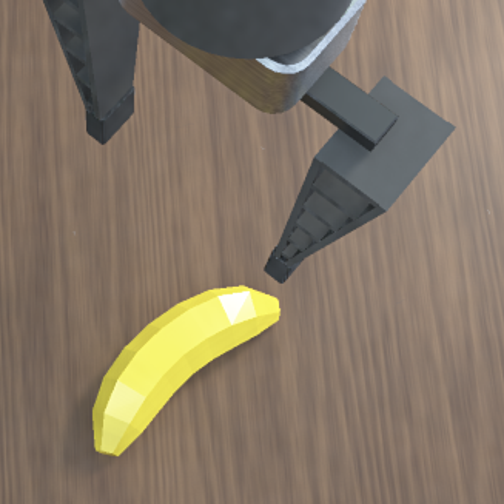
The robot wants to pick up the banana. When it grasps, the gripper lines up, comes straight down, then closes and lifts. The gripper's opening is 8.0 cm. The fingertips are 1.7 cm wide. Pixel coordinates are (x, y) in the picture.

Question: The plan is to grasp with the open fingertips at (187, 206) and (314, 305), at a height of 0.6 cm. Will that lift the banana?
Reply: No
